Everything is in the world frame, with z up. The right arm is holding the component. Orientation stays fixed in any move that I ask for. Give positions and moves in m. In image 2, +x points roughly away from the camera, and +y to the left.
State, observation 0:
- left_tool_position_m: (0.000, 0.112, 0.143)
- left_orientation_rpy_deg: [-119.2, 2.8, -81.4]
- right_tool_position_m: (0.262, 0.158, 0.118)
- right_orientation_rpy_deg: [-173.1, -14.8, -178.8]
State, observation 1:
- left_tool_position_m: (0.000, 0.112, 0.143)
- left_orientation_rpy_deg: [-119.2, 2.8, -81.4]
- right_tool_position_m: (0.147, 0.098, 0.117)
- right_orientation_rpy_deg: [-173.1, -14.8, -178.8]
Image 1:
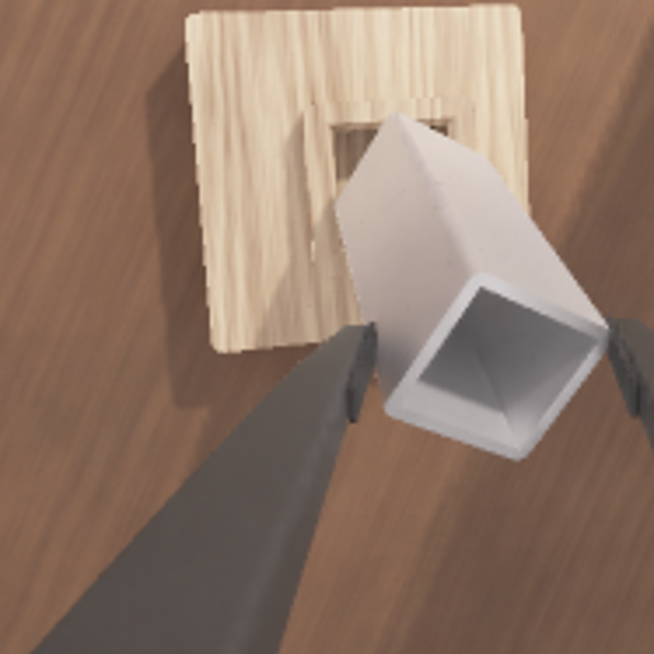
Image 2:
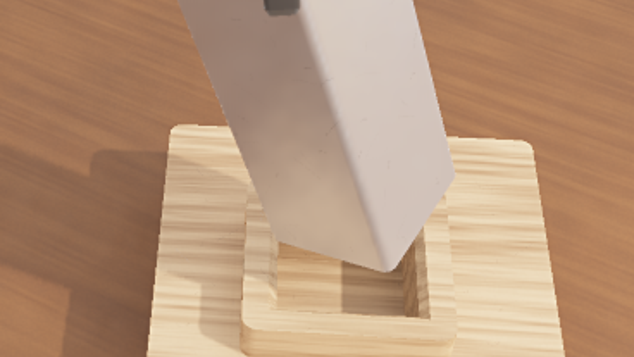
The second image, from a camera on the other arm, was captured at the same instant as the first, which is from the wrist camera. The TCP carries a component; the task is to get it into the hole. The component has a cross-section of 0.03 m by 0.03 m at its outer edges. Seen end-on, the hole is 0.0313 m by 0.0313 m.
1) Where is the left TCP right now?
(0.000, 0.112, 0.143)
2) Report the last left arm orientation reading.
[-119.2, 2.8, -81.4]
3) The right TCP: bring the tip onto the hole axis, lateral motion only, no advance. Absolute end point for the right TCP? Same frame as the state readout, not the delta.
(0.149, 0.100, 0.117)
